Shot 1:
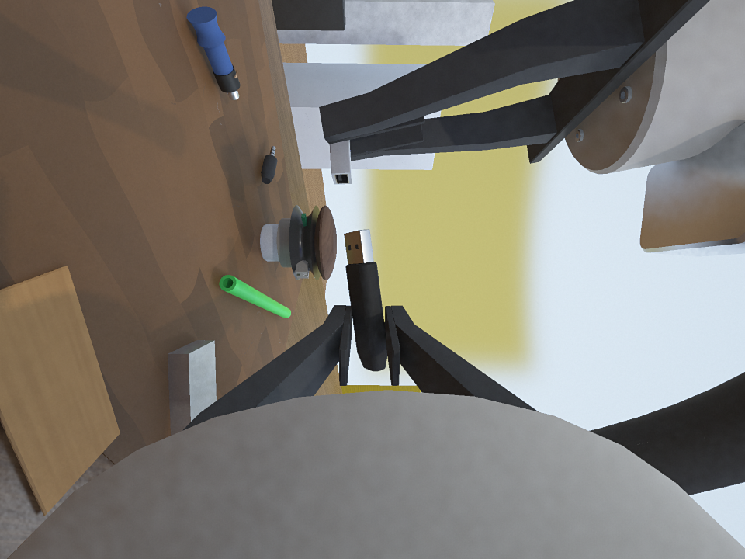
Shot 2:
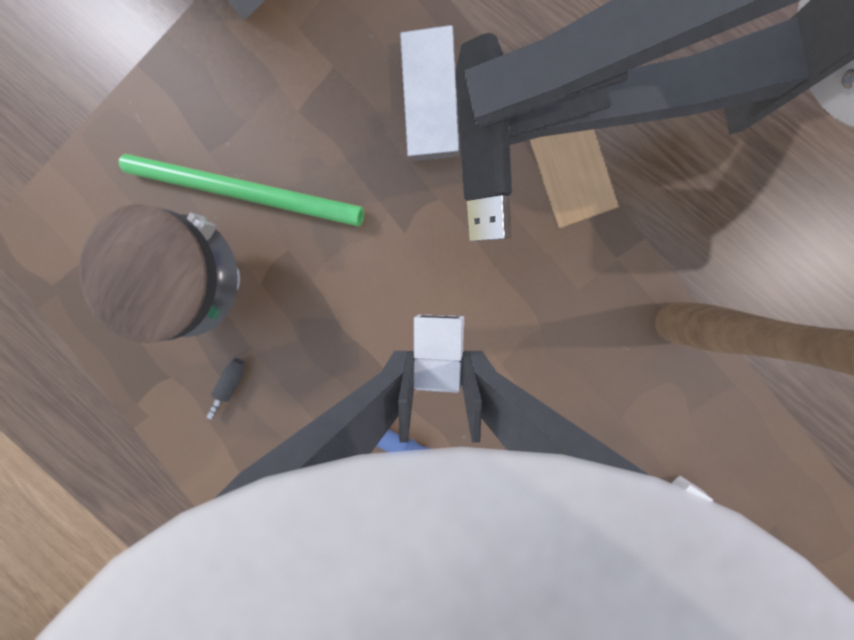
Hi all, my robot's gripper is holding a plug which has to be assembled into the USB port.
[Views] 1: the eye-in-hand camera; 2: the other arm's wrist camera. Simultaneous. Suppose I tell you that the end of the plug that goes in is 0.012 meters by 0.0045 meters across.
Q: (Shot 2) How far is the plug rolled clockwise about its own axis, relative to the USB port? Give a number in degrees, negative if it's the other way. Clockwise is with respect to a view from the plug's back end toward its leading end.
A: 31.2
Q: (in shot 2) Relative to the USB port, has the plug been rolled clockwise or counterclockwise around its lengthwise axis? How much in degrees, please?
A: clockwise, 31.2°
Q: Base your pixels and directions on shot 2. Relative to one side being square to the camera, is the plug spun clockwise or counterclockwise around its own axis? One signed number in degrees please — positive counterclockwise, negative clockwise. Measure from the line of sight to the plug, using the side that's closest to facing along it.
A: -32.3
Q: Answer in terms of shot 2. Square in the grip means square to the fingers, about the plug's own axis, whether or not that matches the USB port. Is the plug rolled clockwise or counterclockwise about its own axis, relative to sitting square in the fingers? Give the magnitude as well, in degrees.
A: clockwise, 31.8°
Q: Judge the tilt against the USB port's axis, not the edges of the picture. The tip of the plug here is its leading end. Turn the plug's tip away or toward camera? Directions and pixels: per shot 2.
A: toward
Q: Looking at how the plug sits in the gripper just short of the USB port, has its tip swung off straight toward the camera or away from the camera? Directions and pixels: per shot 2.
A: Its tip has swung 4.0° away from the camera.
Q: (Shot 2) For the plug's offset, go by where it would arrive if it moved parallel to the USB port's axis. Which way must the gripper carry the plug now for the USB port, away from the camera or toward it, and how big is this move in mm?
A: Away from the camera, 6.2 mm.
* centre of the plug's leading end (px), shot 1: (356, 231)
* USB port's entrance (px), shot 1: (342, 178)
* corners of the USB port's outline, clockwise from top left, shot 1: (335, 174), (347, 174), (348, 183), (337, 183)
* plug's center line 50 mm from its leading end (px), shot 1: (373, 361)
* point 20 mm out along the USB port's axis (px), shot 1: (344, 227)
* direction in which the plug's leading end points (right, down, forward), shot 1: [-0.13, -0.99, -0.09]
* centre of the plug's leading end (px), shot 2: (490, 239)
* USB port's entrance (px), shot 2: (439, 317)
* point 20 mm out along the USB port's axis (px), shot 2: (440, 254)
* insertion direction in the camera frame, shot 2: [-0.02, 0.99, 0.15]
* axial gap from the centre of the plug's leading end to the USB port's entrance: 24.3 mm
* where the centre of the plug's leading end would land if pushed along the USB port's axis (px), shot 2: (487, 321)
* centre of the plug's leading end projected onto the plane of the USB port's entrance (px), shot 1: (352, 165)
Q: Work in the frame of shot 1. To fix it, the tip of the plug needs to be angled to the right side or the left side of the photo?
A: It needs to be angled to the right side.
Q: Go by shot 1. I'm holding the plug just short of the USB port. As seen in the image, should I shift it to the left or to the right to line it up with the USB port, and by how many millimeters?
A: To the left, 4.5 mm
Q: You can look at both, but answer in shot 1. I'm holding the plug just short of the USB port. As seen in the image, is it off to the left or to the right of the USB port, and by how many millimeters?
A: To the right, 4.5 mm
